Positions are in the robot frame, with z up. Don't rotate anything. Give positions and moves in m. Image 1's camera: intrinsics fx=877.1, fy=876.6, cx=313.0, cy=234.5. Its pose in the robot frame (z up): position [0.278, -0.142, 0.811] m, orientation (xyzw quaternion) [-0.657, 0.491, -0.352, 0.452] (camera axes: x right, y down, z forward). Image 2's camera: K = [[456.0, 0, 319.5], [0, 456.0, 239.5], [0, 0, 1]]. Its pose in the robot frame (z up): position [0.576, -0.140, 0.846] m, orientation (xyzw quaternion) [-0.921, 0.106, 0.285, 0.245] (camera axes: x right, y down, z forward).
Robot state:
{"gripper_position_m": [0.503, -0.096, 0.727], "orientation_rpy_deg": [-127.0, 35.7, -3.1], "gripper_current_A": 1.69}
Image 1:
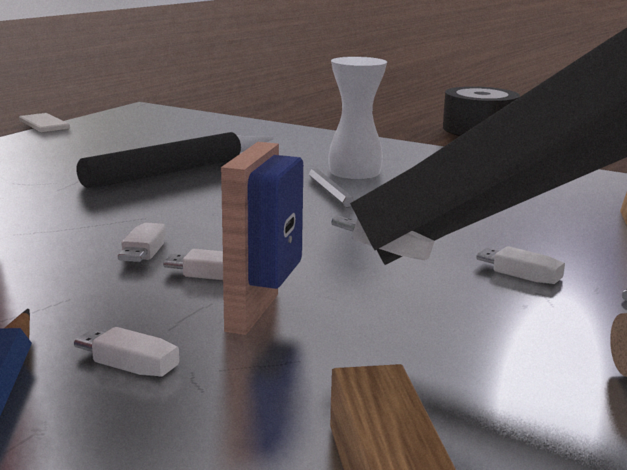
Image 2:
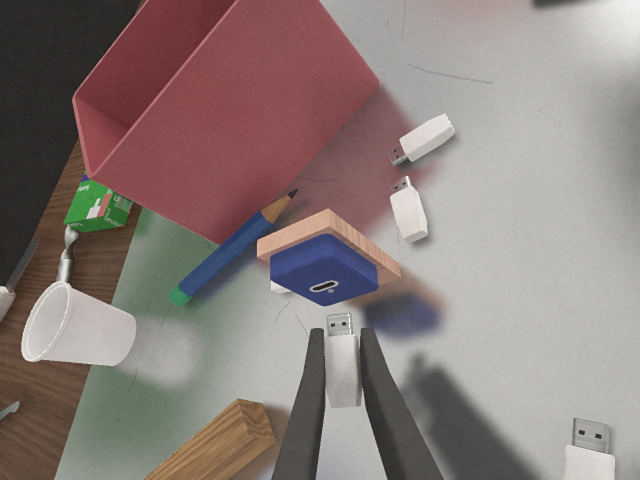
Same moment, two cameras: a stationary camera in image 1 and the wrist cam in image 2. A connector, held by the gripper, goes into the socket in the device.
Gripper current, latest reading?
1.69 A
